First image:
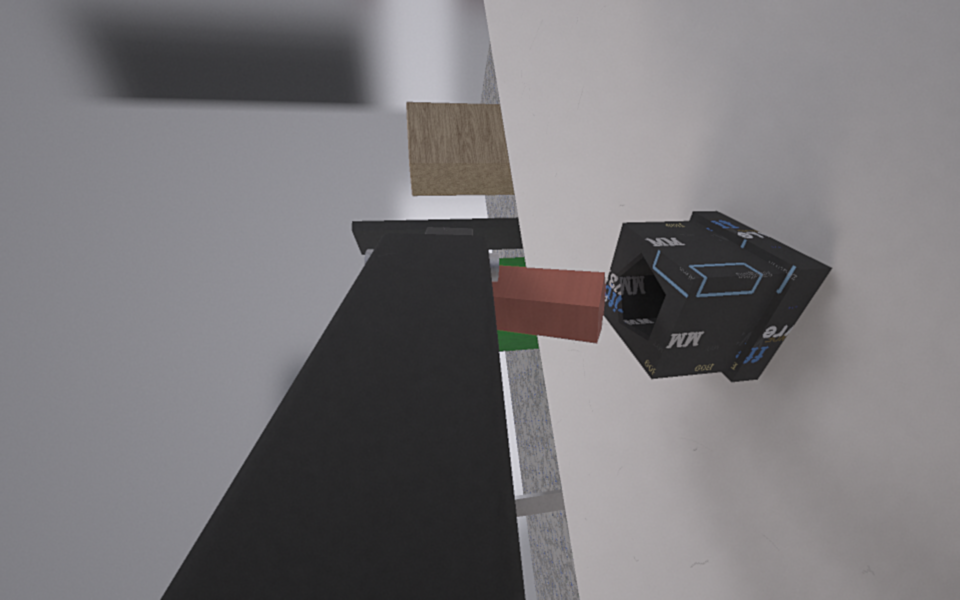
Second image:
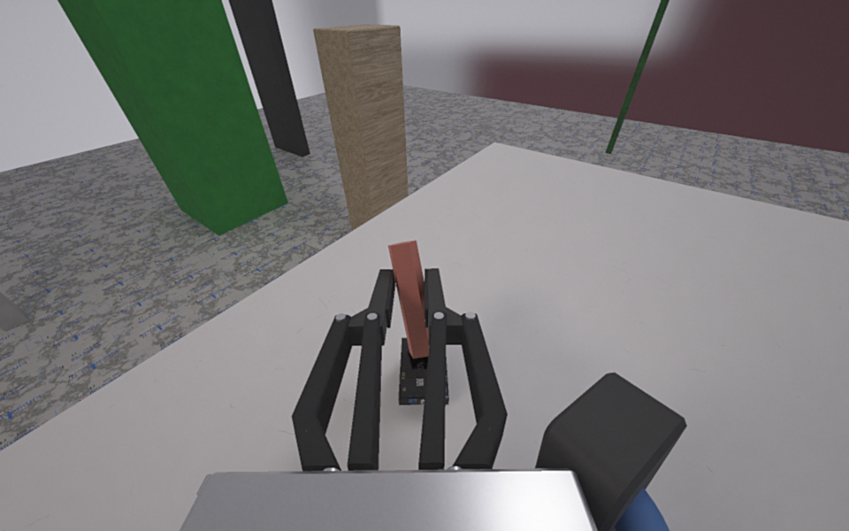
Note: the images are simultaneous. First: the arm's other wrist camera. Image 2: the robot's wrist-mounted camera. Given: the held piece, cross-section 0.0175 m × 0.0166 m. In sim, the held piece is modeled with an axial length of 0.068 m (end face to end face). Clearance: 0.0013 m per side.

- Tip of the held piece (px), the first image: (601, 308)
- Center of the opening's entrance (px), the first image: (636, 297)
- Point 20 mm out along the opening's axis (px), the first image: (564, 301)
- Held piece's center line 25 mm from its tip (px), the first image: (507, 298)
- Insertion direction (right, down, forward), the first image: [0.99, -0.06, 0.15]
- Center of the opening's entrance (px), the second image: (423, 356)
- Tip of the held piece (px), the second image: (423, 351)
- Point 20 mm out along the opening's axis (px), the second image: (422, 338)
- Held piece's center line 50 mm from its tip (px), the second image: (407, 273)
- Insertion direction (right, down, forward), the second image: [0.01, 0.76, 0.65]
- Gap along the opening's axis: 11.6 mm
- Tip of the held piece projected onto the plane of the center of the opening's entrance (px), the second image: (423, 362)
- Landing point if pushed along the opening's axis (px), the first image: (644, 305)
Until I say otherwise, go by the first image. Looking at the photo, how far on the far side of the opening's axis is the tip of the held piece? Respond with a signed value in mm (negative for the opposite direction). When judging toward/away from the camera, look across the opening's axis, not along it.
-3.2
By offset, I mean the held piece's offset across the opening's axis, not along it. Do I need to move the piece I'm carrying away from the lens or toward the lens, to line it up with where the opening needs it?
I need to move it away from the lens.
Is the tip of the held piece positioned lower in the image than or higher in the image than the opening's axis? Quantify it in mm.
Lower, 2.3 mm
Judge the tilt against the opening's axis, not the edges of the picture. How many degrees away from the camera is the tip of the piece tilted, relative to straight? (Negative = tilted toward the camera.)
-32.0°
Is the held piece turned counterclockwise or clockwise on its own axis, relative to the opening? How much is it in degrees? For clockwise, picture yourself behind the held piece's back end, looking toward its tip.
0.0°
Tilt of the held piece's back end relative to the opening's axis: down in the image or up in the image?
Up
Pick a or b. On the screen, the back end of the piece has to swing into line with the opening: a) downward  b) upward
a
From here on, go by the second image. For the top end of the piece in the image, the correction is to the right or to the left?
right
